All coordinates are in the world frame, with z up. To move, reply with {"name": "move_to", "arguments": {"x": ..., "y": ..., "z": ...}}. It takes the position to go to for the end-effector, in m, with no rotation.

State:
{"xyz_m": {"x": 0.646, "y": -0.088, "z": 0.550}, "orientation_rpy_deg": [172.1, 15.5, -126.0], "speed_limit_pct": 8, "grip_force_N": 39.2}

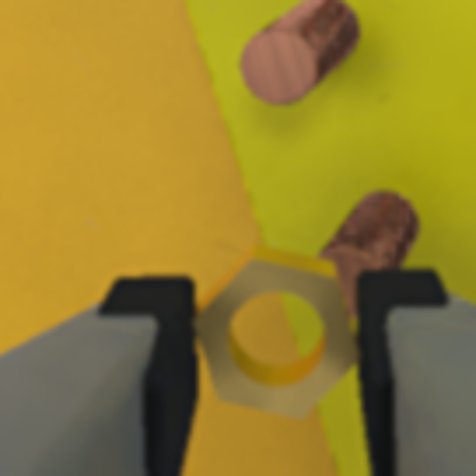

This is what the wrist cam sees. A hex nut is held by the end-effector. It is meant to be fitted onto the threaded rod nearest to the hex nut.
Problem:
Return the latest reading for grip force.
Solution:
39.2 N
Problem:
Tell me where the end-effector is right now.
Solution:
{"x": 0.646, "y": -0.088, "z": 0.550}
